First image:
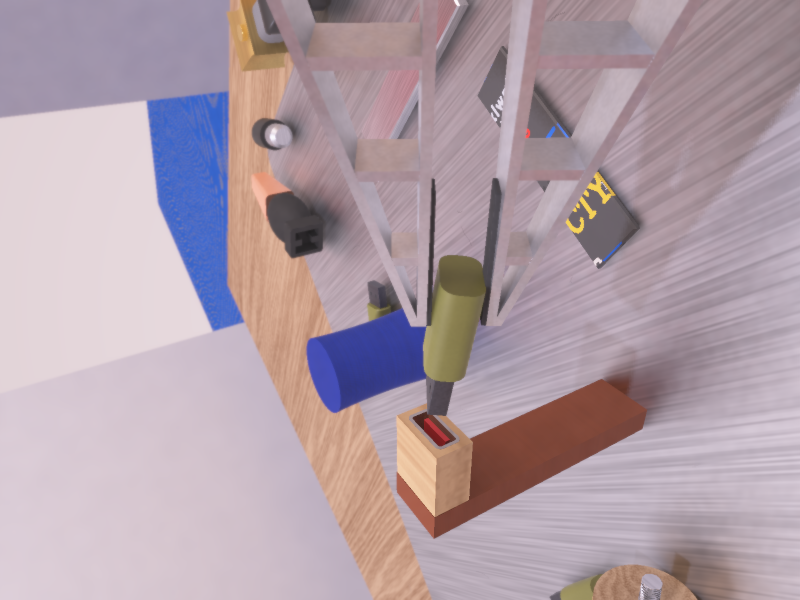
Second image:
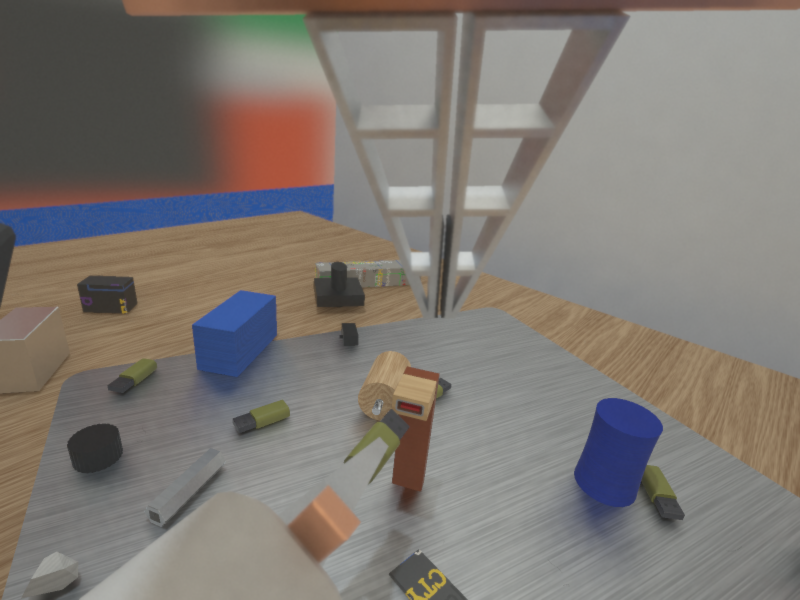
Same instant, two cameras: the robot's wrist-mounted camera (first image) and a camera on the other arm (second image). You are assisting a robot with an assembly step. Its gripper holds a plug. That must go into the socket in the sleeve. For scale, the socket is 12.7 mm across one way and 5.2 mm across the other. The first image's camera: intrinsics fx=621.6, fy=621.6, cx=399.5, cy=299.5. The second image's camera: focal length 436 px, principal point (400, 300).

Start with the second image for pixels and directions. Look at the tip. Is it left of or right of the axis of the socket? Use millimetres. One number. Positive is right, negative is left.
-3
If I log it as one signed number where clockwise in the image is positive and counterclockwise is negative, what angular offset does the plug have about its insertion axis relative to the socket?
31°
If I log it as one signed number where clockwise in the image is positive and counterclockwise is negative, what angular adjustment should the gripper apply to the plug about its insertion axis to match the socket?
-31°
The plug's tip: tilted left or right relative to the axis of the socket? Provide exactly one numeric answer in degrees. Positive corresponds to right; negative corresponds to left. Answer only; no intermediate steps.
10
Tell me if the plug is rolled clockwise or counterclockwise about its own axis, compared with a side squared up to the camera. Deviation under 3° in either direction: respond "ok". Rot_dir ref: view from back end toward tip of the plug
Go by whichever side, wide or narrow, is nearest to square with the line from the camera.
Clockwise
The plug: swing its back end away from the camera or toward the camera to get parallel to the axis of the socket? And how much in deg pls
Toward, 4°
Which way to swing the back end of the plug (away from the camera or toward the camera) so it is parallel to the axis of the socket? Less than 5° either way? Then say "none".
none
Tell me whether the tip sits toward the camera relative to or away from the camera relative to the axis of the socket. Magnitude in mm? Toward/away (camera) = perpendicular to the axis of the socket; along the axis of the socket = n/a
Toward, 1 mm
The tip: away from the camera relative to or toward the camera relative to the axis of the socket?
Toward
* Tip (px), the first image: (435, 396)
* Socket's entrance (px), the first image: (433, 428)
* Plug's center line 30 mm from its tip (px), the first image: (456, 298)
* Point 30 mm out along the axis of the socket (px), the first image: (436, 327)
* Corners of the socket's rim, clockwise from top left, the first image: (411, 417), (428, 410), (457, 439), (439, 447)
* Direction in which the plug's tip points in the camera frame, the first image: [-0.11, 0.78, 0.62]
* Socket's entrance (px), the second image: (409, 407)
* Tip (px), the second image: (398, 419)
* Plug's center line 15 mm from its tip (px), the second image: (383, 438)
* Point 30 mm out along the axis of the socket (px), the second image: (392, 448)
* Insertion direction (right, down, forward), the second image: [0.27, -0.37, 0.89]
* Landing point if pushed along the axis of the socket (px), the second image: (405, 404)
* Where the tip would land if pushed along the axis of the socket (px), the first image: (434, 436)
